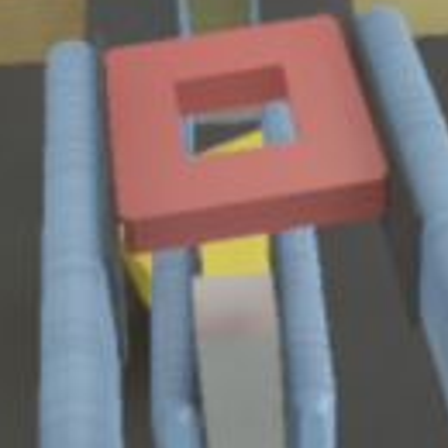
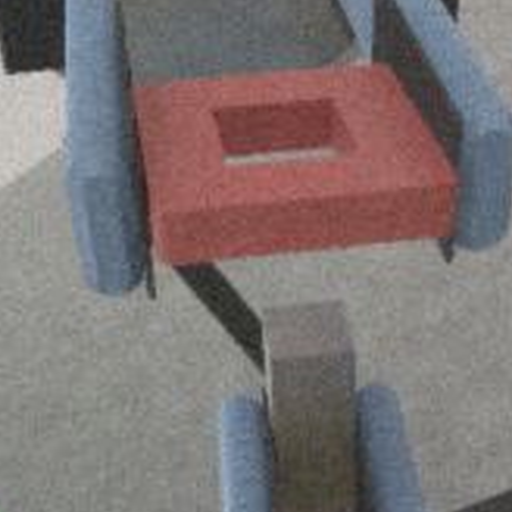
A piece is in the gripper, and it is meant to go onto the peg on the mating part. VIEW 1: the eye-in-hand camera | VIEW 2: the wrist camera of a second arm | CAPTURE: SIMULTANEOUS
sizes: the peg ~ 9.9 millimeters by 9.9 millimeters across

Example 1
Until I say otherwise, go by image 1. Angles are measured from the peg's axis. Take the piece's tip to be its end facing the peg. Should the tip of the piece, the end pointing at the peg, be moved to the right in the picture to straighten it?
No
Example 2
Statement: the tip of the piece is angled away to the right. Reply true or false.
true
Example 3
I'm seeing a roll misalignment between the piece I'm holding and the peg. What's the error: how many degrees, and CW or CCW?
4° CCW
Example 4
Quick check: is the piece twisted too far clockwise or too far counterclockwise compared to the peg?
counterclockwise
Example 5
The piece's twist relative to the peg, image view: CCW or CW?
CCW
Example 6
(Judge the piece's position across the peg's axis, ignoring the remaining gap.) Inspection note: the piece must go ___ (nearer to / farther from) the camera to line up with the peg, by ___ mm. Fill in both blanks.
Nearer to, 3.5 mm
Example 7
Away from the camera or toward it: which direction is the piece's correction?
Toward the camera.
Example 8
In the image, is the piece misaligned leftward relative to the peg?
No
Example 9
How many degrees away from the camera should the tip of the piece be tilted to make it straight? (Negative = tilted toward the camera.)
-3°
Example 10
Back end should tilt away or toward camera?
away
